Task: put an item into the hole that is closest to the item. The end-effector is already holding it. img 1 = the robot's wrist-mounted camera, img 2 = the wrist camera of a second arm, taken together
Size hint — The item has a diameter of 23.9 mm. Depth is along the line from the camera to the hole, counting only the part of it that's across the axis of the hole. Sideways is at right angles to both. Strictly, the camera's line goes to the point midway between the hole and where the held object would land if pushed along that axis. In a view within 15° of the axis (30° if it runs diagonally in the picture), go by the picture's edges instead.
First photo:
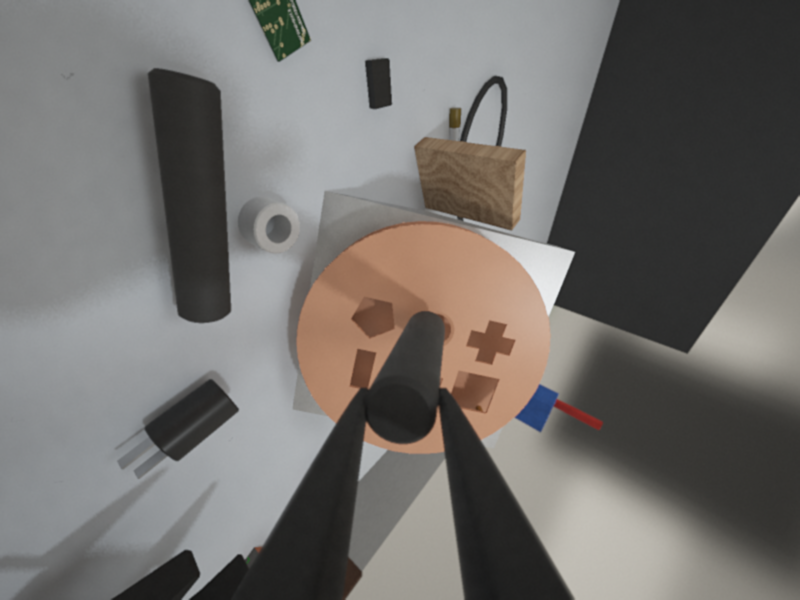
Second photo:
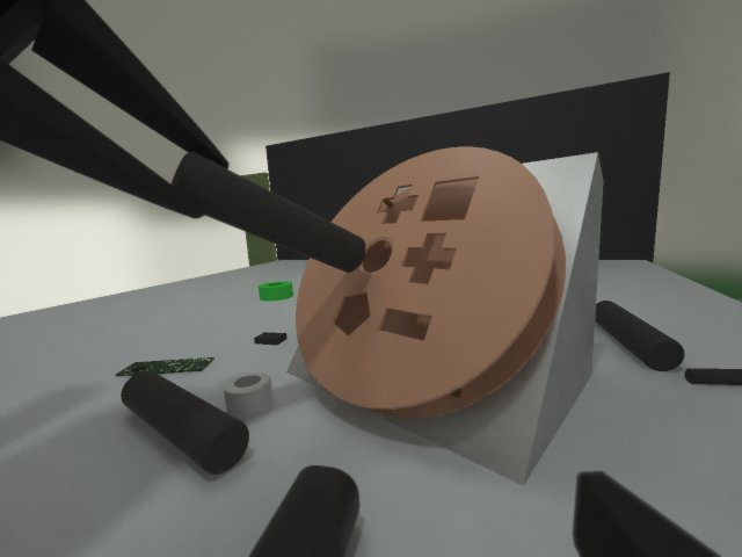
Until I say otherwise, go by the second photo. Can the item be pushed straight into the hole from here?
Not yet. Swing the item's rear end 12° up in the image, pivoting on its tip. Move the item 8.5 mm up in the image and 1.3 mm toward the camera. Then slide it straight in.
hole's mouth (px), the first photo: [433, 330]
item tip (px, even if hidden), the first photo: [426, 328]
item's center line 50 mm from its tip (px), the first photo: [417, 355]
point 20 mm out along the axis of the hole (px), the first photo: [436, 343]
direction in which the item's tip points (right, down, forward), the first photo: [0.15, -0.19, 0.97]
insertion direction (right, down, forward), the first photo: [0.00, -0.33, 0.94]
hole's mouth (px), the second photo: [375, 255]
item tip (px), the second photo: [355, 255]
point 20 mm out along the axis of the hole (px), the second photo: [356, 238]
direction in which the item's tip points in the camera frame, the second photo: [0.71, 0.29, 0.64]
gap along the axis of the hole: 11.7 mm
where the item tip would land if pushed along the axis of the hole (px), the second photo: [366, 264]
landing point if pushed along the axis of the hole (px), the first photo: [424, 321]
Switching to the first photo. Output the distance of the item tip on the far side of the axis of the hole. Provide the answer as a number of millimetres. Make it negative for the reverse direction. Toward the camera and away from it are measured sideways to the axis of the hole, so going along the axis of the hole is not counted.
-7.4
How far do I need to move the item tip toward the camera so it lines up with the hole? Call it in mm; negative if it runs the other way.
-7.4
